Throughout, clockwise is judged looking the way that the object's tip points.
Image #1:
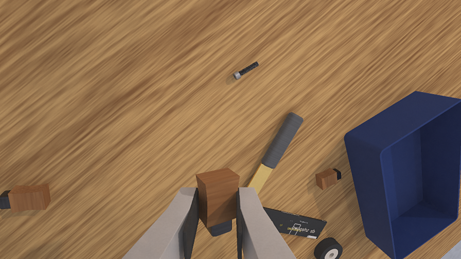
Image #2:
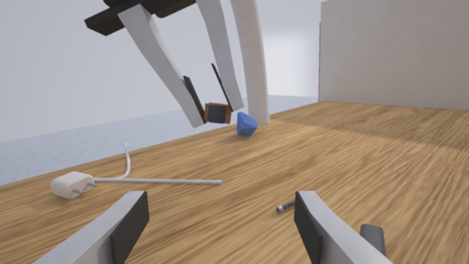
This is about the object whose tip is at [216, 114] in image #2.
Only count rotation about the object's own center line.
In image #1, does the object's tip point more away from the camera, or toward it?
Away
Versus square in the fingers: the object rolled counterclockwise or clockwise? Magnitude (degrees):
Counterclockwise, 29°
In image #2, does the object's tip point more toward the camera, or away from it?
Toward
